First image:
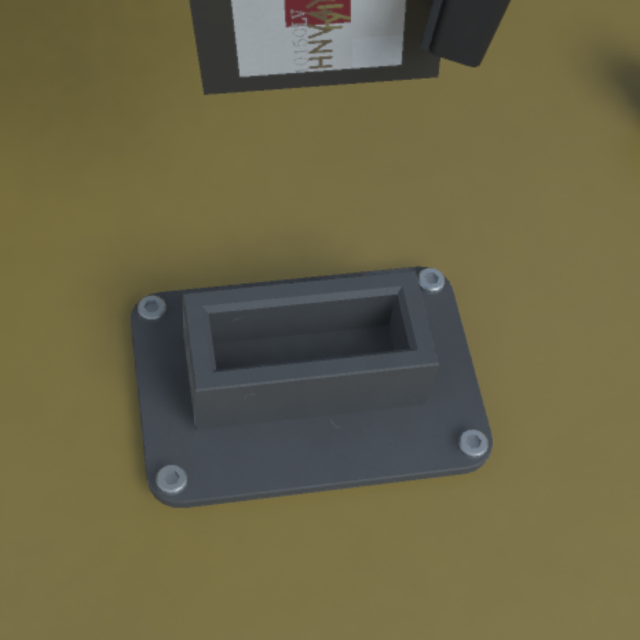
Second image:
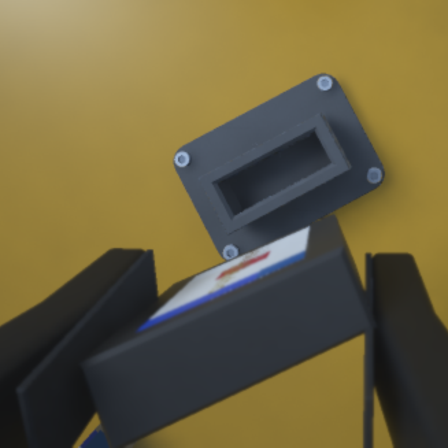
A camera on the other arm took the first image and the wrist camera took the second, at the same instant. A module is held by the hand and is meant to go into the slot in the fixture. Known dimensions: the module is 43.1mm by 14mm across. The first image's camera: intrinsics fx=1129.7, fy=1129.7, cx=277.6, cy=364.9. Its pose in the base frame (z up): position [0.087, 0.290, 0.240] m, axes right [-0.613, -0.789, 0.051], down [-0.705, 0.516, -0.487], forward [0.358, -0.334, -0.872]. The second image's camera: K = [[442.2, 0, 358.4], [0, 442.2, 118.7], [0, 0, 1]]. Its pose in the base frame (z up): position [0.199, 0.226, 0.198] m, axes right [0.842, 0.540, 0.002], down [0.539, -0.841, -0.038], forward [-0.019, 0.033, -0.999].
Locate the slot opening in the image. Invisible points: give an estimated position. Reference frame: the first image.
x=309, y=328
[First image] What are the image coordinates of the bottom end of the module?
x=318, y=60
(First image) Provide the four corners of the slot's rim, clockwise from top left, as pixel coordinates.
x=208, y=310, x=397, y=291, x=410, y=345, x=216, y=366
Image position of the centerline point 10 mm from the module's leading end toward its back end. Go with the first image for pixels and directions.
x=317, y=21
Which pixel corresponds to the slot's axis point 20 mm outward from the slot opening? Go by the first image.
x=316, y=278
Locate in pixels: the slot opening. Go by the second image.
x=274, y=173
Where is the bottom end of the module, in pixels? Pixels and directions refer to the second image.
x=267, y=272
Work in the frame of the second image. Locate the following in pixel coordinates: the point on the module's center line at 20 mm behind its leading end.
x=255, y=296
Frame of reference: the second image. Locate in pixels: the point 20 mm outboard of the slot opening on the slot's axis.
x=263, y=178
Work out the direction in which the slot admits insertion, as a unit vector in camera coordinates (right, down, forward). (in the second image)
[0.00, 0.04, 1.00]
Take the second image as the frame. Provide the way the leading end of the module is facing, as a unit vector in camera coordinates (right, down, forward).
[-0.09, 0.09, 0.99]
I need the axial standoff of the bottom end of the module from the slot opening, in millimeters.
60 mm
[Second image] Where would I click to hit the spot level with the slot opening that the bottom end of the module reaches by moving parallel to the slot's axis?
x=298, y=225
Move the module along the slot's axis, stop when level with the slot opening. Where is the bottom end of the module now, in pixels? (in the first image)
x=297, y=246
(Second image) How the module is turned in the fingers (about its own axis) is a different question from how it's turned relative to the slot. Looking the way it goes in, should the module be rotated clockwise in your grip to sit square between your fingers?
Yes
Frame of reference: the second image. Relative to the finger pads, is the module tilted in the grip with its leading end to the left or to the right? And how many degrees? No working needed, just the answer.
Left, 6°
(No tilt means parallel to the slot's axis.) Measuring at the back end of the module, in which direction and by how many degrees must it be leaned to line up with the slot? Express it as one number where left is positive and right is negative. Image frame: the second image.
+5°
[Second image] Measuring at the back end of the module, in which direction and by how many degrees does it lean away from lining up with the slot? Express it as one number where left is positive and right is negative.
-5°
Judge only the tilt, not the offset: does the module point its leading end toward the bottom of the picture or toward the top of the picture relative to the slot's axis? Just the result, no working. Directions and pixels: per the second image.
Down
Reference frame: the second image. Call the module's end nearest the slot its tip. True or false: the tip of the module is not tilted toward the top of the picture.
True
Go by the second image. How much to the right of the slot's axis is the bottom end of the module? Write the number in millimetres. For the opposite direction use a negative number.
10
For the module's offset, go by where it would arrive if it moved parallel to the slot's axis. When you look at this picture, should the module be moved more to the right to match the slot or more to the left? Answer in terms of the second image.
left
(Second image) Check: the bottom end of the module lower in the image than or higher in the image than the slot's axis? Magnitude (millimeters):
Lower, 20 mm
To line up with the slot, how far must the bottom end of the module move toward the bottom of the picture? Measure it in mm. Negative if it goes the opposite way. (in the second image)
-20
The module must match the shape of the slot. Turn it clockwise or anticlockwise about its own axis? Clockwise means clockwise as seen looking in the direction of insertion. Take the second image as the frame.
Anticlockwise
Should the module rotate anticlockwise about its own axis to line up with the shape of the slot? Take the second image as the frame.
Yes
